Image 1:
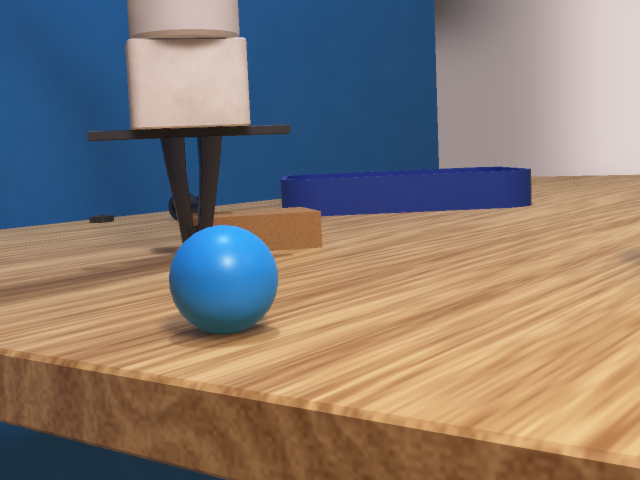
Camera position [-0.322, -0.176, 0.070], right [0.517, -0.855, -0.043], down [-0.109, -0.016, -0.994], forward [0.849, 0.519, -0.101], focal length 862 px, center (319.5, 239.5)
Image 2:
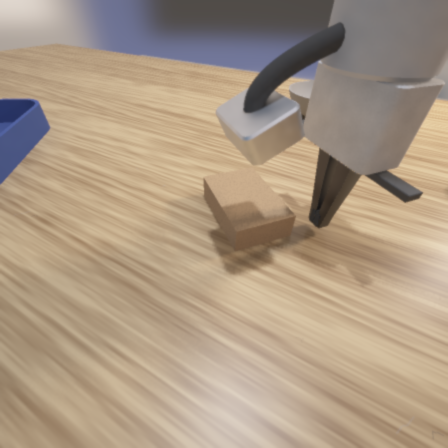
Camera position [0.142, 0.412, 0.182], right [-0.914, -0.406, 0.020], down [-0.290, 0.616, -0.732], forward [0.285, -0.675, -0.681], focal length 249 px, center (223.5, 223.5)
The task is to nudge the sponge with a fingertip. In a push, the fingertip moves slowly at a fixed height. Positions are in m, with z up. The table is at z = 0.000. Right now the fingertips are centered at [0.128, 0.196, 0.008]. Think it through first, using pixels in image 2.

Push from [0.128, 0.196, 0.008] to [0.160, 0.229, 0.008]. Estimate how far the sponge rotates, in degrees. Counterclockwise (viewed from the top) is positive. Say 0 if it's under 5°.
Center of mass: [244, 204]
Path: [317, 221] to [279, 232]
Looking along the push, its line passes 0.047 m left of the center of mass.
Pushing on the left turns it clockwise.
Answer: -16
